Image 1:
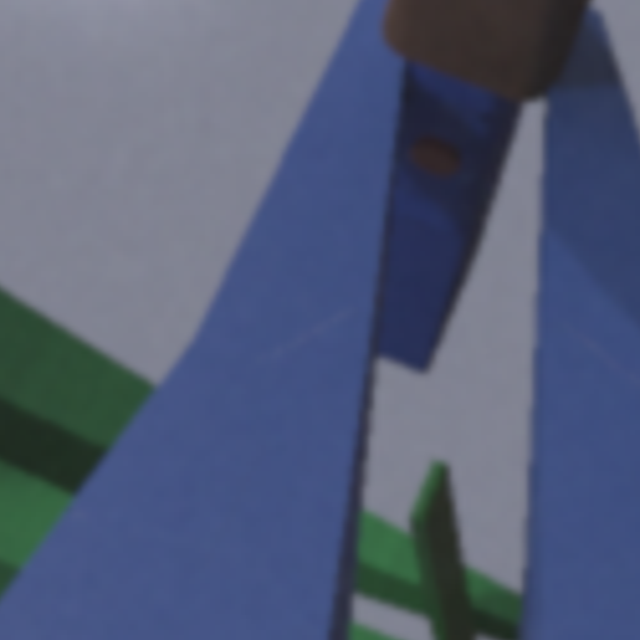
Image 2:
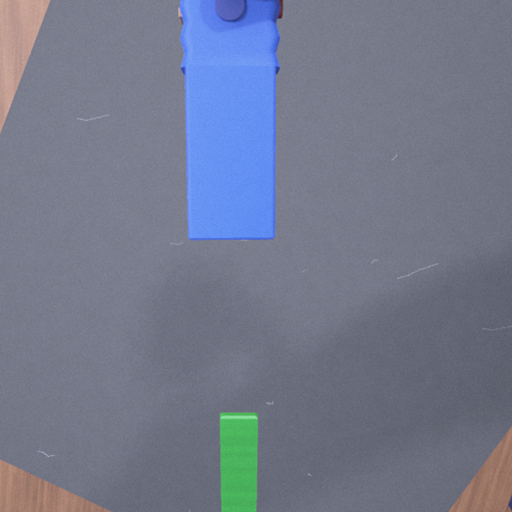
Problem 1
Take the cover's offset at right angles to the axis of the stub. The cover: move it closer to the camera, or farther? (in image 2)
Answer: Closer
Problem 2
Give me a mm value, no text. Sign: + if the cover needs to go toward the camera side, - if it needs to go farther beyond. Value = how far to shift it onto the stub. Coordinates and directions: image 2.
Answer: 0.7
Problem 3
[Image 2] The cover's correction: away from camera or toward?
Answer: Toward the camera.
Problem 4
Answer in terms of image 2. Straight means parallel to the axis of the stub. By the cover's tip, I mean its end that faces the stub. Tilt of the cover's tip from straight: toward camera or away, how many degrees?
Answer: Toward, 13°
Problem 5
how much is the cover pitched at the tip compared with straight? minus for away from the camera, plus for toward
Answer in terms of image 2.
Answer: +13°
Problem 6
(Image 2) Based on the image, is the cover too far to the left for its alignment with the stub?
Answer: Yes
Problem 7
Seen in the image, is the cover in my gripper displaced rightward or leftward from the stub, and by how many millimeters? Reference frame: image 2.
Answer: Leftward, 1.0 mm
